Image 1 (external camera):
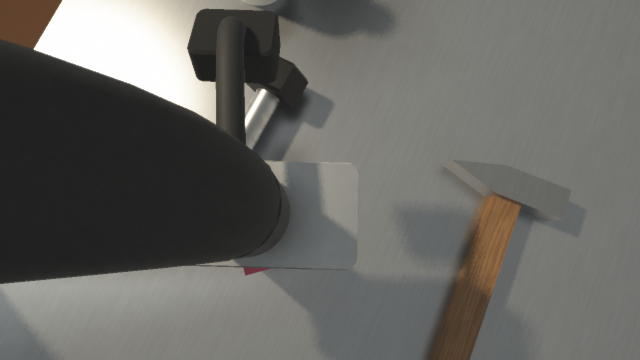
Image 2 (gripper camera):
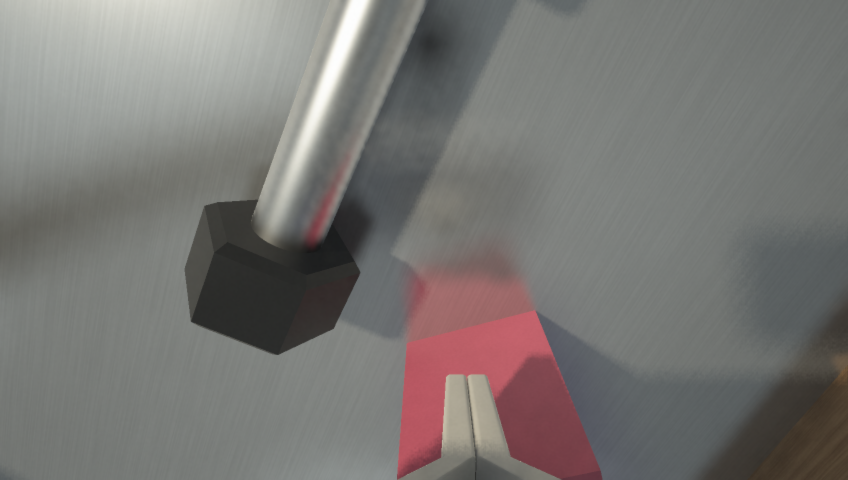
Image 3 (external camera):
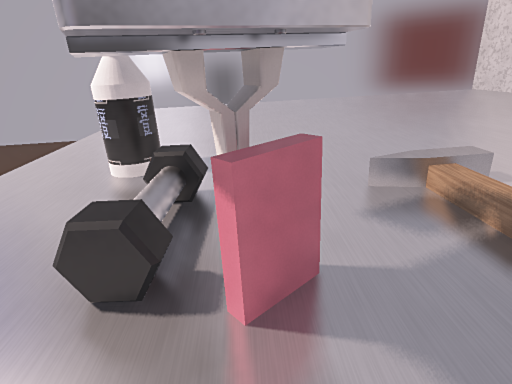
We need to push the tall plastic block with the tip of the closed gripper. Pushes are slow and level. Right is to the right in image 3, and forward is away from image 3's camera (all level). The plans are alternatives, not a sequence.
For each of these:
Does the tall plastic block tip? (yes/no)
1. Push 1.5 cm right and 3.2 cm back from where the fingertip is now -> yes
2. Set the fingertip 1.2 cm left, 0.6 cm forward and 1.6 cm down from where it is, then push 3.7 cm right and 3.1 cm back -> yes
